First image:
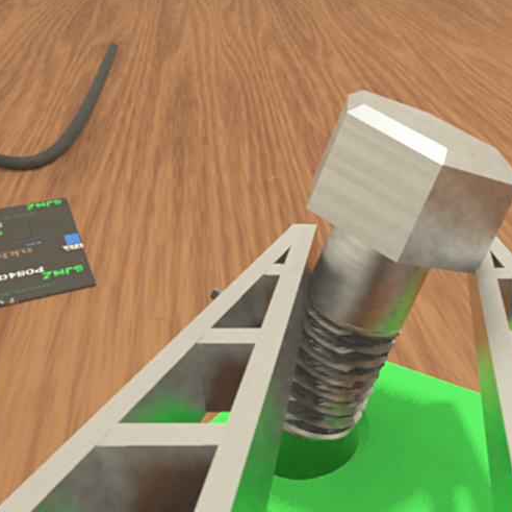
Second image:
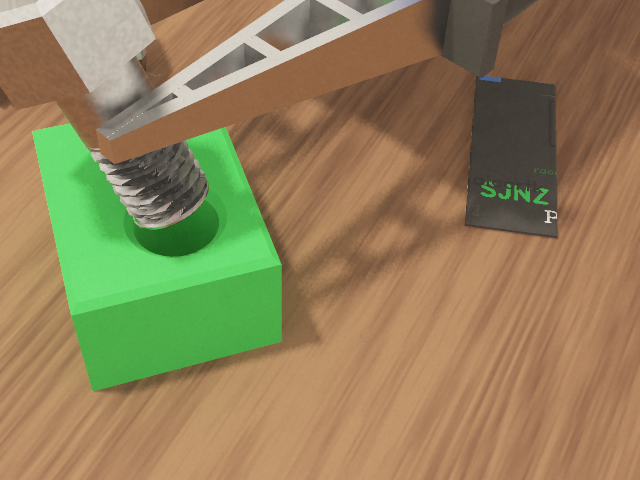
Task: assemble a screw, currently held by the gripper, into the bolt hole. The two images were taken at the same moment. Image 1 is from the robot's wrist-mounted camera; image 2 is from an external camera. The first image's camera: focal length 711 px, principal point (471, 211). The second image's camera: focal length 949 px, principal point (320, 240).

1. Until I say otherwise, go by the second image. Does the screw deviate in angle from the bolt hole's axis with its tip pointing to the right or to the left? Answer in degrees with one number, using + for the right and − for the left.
21
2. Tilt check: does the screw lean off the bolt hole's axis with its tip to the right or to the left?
right
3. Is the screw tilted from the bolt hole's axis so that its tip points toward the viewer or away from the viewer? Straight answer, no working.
toward
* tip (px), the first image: (307, 410)
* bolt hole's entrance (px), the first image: (307, 431)
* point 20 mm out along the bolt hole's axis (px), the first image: (303, 349)
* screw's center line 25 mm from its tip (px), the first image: (357, 300)
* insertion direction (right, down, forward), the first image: [-0.07, 0.89, 0.44]
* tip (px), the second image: (172, 202)
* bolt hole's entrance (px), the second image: (175, 218)
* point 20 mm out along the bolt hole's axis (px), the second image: (167, 157)
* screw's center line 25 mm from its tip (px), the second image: (120, 117)
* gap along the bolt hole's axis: 0.54 cm
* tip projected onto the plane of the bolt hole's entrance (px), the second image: (174, 218)
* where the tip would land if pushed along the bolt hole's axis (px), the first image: (308, 431)
